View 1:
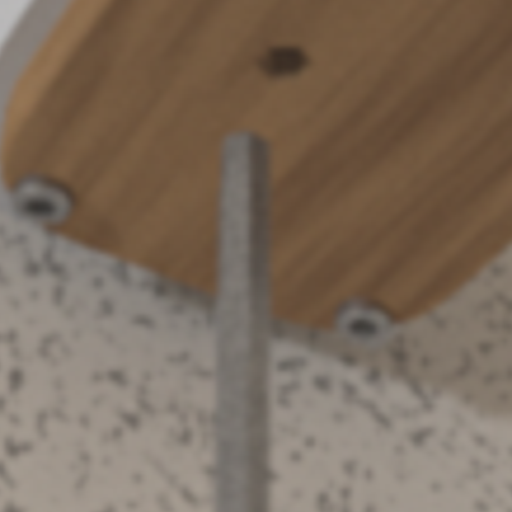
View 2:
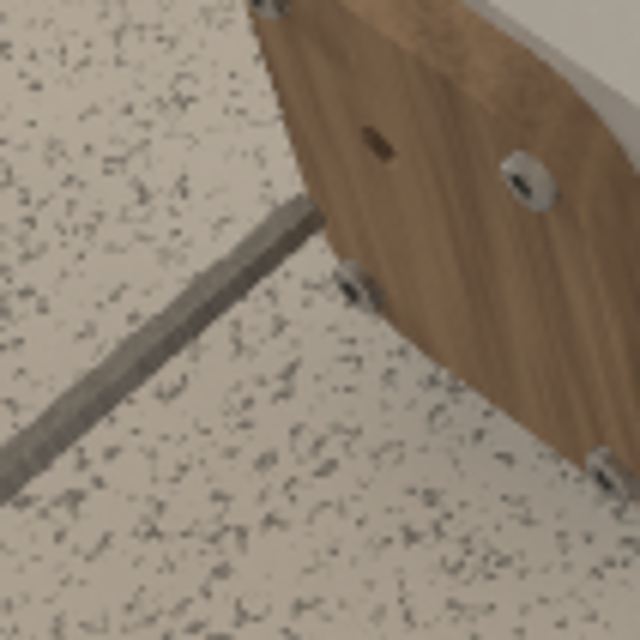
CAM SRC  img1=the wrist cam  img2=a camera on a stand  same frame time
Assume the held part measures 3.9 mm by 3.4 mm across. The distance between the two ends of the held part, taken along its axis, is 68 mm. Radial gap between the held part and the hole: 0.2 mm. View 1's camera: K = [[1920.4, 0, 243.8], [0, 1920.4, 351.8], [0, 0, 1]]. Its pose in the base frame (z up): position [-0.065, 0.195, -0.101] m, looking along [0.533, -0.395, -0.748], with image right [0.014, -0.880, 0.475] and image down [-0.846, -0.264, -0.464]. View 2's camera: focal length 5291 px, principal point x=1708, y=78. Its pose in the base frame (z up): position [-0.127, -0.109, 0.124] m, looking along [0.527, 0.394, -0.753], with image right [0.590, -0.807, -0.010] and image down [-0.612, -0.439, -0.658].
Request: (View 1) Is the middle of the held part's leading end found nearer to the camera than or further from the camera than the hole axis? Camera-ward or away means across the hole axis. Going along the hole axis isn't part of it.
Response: Further
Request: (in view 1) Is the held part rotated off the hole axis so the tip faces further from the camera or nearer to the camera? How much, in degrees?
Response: Nearer, 2 degrees
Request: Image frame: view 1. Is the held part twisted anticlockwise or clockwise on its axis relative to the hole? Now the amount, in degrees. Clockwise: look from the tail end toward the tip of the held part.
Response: Hard to tell from this view: somewhere between 14 degrees anticlockwise and 45 degrees anticlockwise. I'd look again from closer, or from another side.
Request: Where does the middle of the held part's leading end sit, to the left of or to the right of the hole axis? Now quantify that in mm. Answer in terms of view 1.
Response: Left, 2.5 mm
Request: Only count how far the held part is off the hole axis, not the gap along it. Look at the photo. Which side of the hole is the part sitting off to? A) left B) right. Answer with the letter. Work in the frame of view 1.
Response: A
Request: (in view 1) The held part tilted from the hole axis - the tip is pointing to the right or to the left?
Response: Left
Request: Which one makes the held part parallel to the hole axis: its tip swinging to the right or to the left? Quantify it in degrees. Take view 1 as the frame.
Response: Right, 3 degrees
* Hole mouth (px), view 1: x=285, y=64
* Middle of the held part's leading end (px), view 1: x=245, y=144
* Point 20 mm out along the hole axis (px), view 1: x=269, y=278
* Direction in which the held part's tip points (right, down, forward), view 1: [0.01, -0.85, 0.53]
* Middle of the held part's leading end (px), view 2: x=311, y=208
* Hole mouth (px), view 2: x=379, y=145
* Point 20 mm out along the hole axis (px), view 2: x=184, y=297
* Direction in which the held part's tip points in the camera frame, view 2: [0.59, -0.61, 0.53]
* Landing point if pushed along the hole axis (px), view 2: x=374, y=159
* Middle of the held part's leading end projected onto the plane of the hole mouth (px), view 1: x=251, y=78
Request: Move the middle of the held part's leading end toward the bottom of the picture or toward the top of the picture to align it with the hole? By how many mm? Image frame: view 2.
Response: Up, 0.6 mm
